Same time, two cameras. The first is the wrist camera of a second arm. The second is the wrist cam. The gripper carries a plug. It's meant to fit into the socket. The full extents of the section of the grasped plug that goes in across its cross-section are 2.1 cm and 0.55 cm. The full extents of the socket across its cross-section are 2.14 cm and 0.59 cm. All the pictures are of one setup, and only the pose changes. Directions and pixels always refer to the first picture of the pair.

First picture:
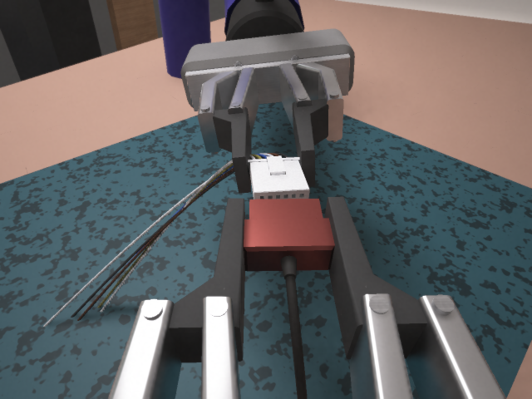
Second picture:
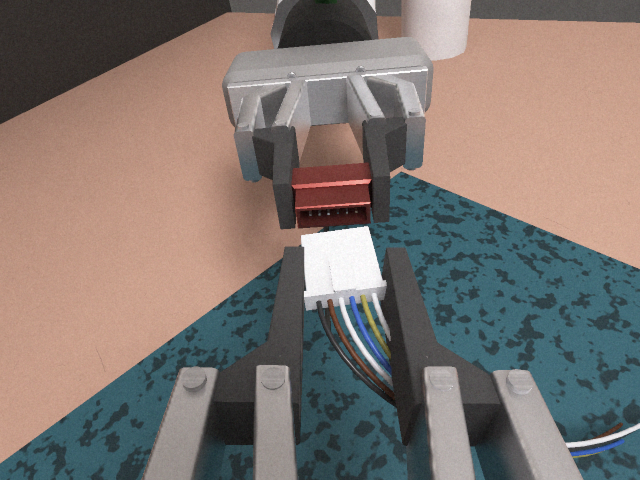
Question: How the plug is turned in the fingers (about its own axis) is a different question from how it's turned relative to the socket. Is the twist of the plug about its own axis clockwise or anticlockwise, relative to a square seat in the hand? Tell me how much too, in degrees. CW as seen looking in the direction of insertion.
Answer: 6.3° anticlockwise

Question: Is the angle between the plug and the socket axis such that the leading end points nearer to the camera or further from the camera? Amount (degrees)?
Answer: 5.4° nearer

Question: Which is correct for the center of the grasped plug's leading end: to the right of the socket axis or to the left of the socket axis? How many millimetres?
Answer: 0.3 mm left

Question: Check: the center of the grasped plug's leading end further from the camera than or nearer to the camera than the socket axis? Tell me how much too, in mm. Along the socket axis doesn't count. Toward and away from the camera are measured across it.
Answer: 2.0 mm further

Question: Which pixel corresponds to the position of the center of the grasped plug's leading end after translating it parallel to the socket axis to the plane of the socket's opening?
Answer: [283, 211]

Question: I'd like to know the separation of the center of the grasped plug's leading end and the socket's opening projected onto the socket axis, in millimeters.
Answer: 7.9

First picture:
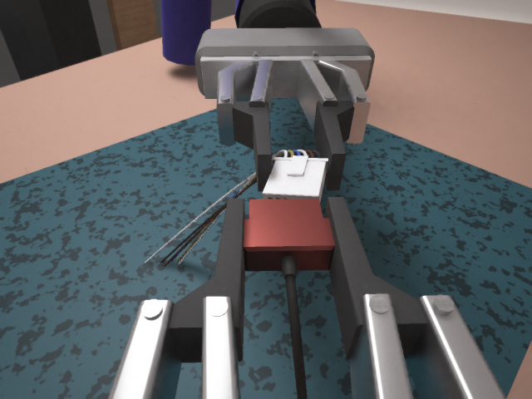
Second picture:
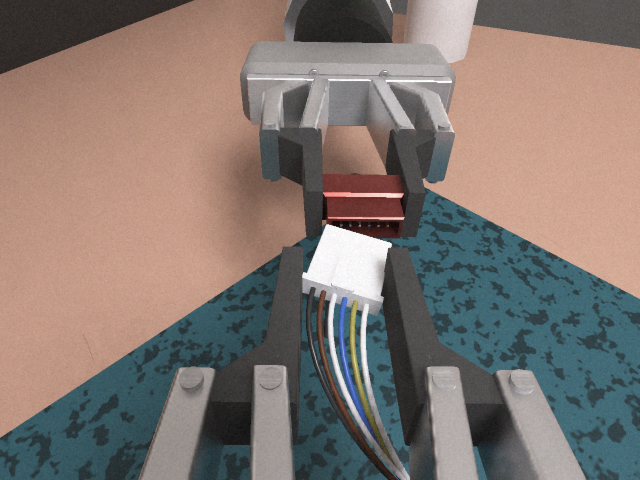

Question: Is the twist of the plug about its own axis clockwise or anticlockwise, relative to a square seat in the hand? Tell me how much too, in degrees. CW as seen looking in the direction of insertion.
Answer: 7.7° clockwise

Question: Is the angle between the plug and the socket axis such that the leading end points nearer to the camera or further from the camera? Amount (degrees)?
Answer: 3.3° nearer

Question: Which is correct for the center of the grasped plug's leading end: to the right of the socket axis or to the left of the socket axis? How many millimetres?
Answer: 2.6 mm right

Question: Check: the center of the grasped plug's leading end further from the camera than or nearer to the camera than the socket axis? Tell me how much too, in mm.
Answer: 1.1 mm further

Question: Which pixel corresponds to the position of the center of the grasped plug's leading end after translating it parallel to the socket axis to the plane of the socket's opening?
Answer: [291, 208]

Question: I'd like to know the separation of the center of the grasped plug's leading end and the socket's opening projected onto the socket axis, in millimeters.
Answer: 4.4

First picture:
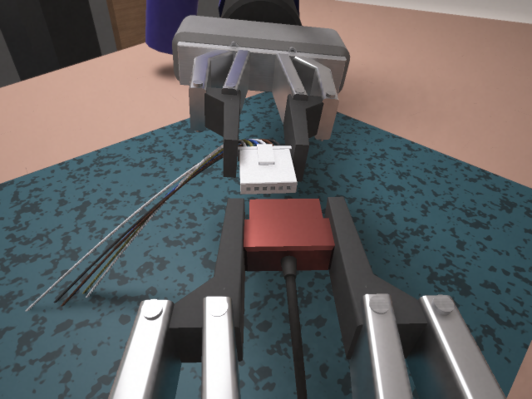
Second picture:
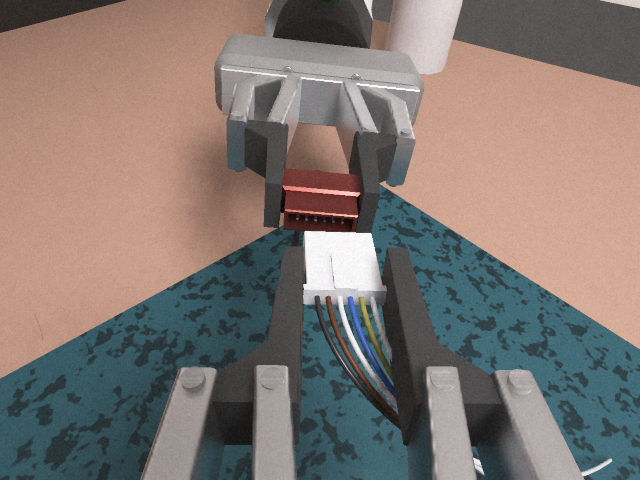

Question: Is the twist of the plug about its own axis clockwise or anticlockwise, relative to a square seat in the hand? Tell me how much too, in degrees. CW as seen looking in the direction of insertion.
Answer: 4.1° clockwise

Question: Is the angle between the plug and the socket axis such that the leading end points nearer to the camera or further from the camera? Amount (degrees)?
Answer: 0.6° nearer

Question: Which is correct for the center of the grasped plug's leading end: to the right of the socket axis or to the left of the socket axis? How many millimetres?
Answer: 5.0 mm left

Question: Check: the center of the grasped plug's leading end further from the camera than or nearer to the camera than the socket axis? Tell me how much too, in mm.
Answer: 1.9 mm nearer

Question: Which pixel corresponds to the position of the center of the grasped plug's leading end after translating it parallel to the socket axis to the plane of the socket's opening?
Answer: [269, 204]

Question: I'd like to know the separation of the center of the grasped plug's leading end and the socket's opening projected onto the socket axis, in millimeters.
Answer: 8.6

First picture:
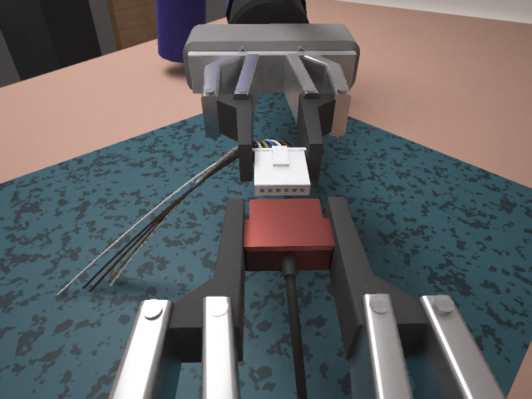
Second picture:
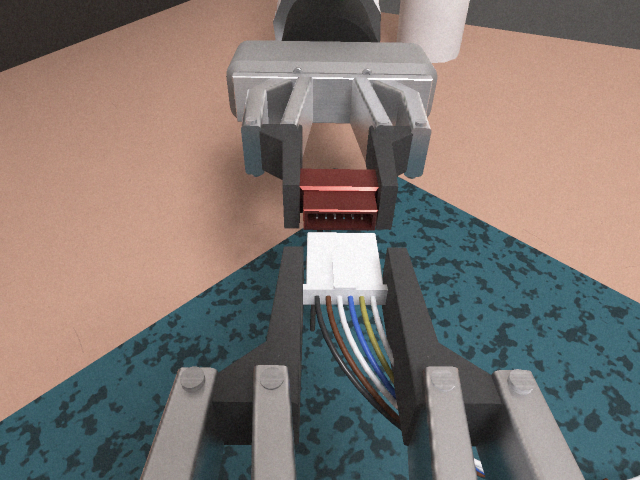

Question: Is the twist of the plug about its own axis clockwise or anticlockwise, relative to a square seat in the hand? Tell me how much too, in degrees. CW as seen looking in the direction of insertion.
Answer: 0.0°

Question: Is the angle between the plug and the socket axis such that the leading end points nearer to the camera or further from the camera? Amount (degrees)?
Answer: 0.0°

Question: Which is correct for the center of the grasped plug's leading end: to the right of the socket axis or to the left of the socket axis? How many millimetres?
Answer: 0.0 mm

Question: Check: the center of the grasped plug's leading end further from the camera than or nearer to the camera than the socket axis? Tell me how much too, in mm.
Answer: 0.0 mm

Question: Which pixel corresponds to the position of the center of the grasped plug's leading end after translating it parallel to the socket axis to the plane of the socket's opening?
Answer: [283, 207]

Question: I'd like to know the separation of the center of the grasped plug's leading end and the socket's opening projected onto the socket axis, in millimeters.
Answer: 9.1

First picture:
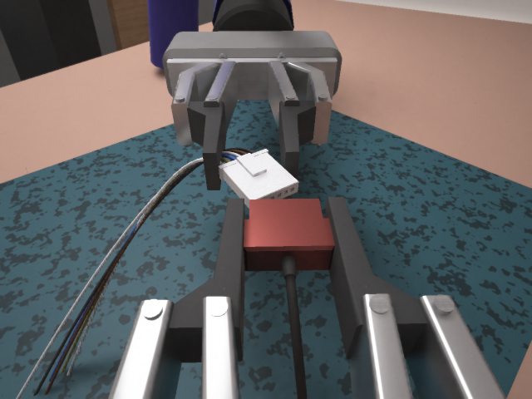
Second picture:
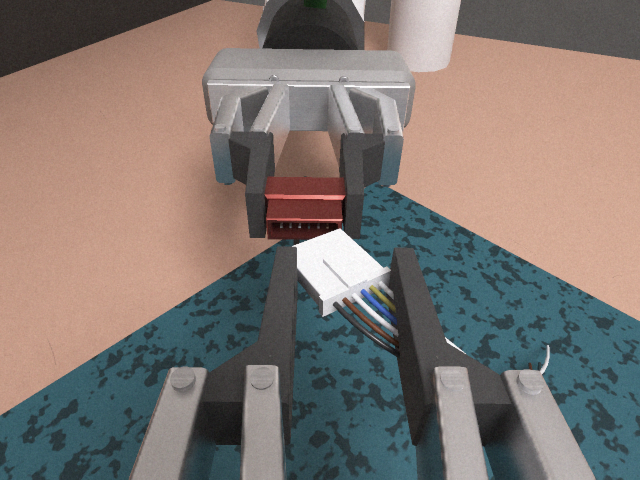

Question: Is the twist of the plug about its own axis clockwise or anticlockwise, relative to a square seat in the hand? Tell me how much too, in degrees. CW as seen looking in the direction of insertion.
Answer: 0.5° anticlockwise

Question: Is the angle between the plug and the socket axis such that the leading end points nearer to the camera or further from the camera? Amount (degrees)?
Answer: 4.8° further

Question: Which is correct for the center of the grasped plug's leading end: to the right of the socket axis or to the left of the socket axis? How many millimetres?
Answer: 2.5 mm left

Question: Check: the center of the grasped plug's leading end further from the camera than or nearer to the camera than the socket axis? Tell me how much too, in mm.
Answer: 0.5 mm further

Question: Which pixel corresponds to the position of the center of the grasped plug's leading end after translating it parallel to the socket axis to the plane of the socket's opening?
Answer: [276, 208]

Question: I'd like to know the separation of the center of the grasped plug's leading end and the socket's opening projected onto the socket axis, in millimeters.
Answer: 6.5

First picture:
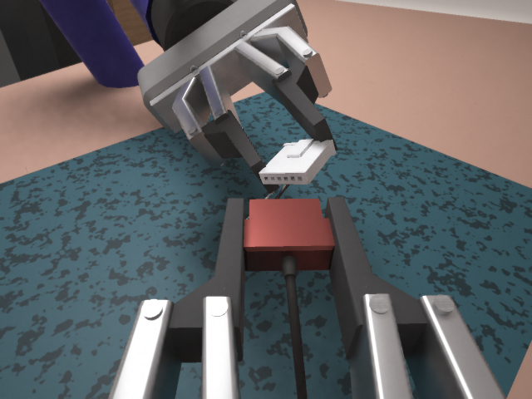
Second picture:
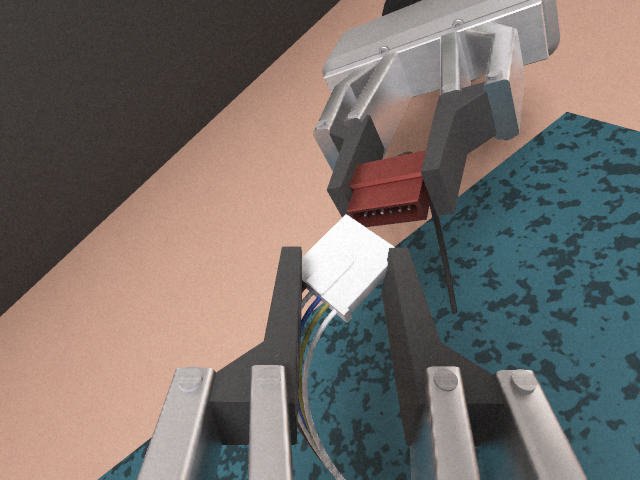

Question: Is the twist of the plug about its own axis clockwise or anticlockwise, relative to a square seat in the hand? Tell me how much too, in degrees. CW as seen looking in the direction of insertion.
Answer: 17.2° anticlockwise

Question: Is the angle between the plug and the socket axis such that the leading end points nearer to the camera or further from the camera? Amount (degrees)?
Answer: 4.1° nearer

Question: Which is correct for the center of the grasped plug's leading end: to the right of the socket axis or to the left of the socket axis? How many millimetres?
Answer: 0.5 mm right

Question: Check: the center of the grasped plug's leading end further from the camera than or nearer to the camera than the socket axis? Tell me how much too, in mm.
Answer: 3.2 mm nearer

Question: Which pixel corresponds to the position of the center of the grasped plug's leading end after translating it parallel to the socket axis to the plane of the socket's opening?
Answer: [284, 200]

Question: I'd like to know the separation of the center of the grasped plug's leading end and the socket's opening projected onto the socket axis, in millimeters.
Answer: 12.1
